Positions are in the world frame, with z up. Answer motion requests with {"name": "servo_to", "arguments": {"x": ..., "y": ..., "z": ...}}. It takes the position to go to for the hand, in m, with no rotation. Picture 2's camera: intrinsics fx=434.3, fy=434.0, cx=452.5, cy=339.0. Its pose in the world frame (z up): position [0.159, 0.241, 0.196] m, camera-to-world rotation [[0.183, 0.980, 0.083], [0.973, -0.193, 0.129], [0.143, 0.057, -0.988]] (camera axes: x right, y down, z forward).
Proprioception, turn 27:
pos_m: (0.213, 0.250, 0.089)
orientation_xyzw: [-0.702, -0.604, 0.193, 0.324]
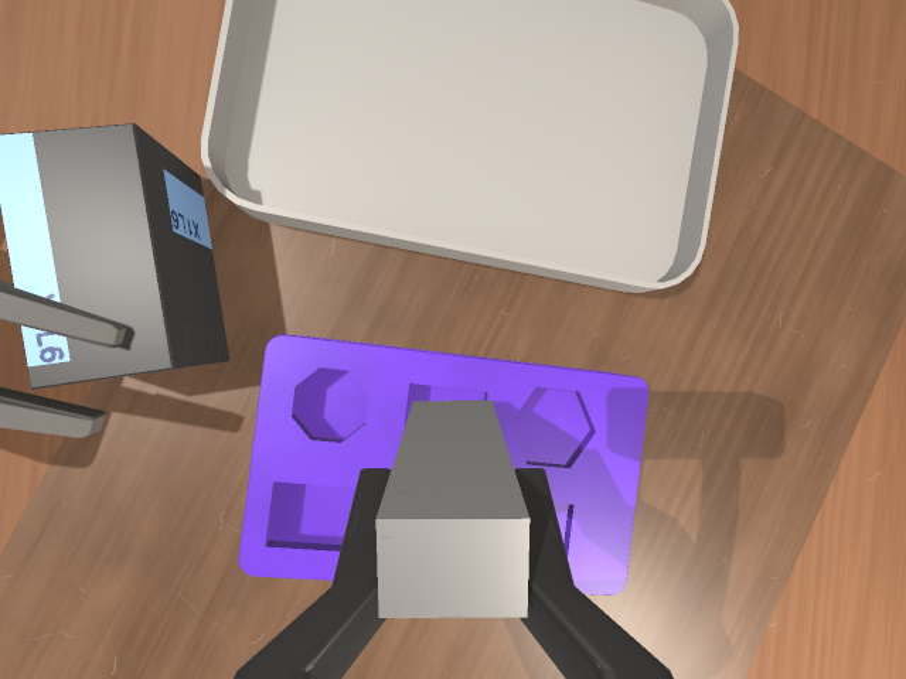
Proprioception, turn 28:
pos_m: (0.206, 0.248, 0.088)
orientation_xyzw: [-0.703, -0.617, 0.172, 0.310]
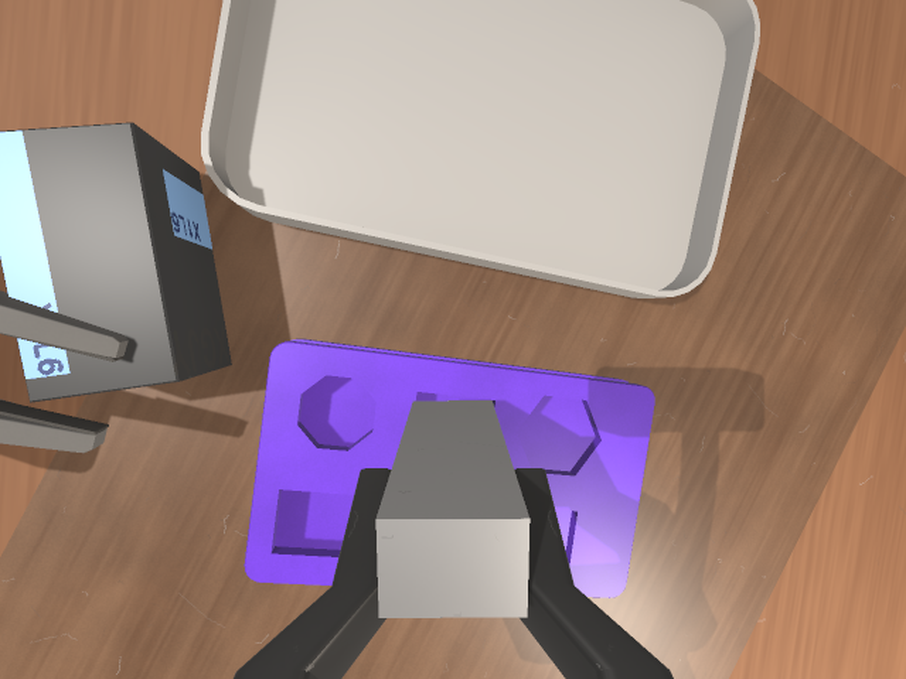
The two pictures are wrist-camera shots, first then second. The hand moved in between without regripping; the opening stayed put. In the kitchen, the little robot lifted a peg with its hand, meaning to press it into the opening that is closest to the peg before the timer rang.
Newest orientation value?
[-0.703, -0.617, 0.172, 0.310]

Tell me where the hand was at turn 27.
(0.213, 0.250, 0.089)
